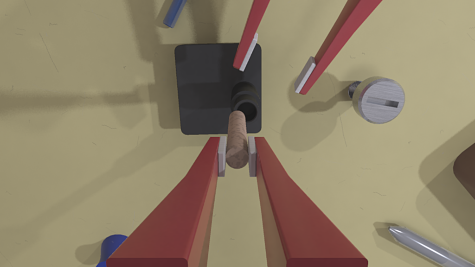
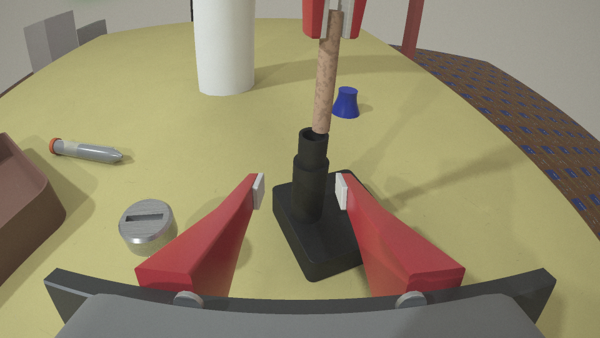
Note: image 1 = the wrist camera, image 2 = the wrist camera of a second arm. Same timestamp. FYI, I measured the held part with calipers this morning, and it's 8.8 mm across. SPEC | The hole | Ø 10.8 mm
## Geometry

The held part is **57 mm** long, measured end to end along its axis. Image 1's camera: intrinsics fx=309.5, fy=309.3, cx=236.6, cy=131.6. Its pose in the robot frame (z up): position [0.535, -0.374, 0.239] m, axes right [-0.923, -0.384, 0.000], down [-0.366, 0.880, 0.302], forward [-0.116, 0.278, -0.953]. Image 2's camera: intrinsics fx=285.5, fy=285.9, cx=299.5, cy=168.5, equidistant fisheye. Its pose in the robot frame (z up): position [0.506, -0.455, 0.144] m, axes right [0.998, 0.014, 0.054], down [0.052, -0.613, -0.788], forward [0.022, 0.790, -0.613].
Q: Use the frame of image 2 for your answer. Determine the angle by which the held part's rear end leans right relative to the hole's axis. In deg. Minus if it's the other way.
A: 0

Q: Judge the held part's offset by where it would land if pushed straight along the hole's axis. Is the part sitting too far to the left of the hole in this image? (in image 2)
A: No

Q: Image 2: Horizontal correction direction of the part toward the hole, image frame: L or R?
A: L

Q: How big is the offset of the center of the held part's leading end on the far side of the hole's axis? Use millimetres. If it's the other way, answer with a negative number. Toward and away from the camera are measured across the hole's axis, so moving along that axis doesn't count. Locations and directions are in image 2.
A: 5.4

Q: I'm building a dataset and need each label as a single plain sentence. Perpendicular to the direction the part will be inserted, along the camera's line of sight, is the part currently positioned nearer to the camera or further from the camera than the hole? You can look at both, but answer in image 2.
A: It is positioned further from the camera.

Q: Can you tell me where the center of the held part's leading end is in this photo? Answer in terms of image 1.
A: [237, 118]

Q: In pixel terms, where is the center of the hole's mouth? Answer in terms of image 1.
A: [246, 112]

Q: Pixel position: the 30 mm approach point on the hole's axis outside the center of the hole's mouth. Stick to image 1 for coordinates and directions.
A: [248, 128]

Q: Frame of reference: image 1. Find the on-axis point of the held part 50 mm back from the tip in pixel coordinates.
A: [237, 151]

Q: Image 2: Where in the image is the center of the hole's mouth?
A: [313, 134]

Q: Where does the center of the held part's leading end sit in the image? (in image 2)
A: [320, 129]

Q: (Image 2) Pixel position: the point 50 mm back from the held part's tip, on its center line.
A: [331, 27]

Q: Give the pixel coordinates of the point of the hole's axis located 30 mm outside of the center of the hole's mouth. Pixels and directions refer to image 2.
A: [319, 74]

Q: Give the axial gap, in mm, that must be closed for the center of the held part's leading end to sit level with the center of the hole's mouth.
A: 0.2 mm

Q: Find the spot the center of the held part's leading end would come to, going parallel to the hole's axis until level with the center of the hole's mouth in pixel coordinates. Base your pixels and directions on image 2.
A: [320, 129]

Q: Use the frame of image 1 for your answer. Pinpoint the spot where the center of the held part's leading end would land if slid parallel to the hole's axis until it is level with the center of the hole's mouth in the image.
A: [237, 118]
